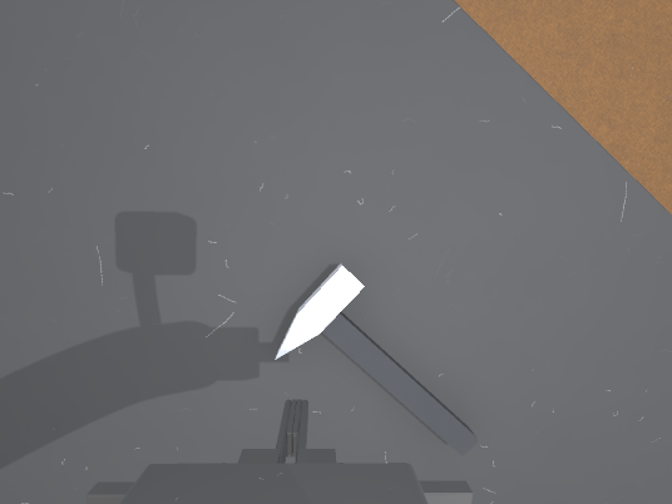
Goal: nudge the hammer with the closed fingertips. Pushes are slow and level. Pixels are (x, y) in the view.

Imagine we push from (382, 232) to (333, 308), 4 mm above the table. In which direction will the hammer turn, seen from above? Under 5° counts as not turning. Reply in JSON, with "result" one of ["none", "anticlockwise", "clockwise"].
{"result": "none"}
